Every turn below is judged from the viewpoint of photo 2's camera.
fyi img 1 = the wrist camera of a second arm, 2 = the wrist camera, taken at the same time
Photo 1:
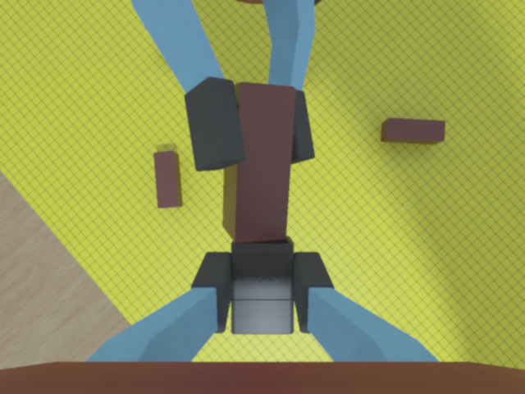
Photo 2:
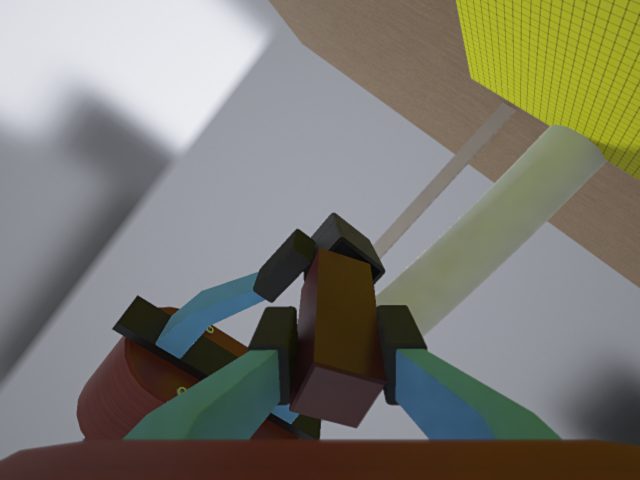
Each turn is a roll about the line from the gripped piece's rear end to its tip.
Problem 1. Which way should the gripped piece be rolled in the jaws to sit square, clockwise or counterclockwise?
counterclockwise
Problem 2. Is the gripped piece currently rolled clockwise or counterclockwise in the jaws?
clockwise
